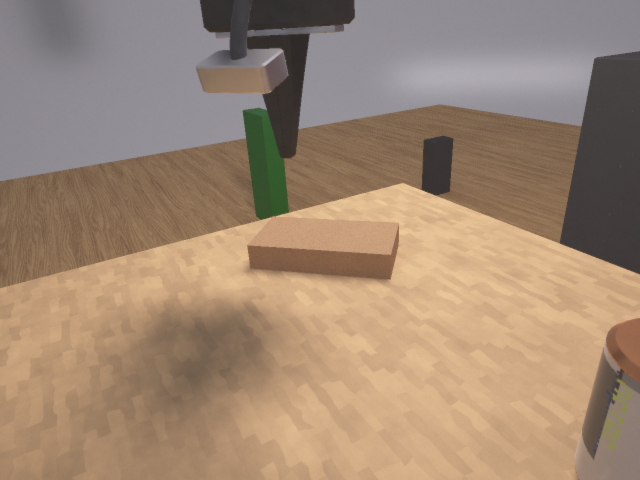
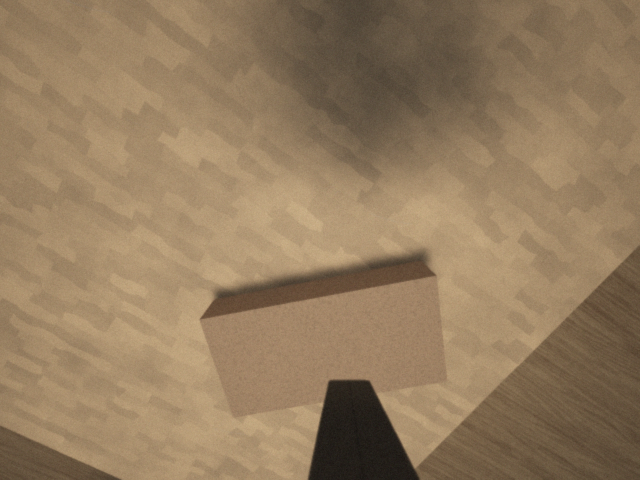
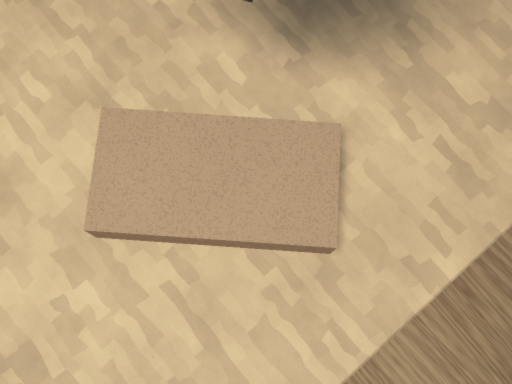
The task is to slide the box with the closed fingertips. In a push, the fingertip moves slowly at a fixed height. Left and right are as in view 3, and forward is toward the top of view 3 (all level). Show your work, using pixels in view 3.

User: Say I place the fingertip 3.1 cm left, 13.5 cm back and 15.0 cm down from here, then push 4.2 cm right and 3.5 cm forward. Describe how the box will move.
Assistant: Center of mass: (217, 181)
Path: (203, 265) to (258, 220)
Looking along the push, its line passes 4.3 cm right of the center of mass.
Pushing on the right turns it counterclockwise.
Answer: It slides, and turns counterclockwise by about 20° (seen from above).
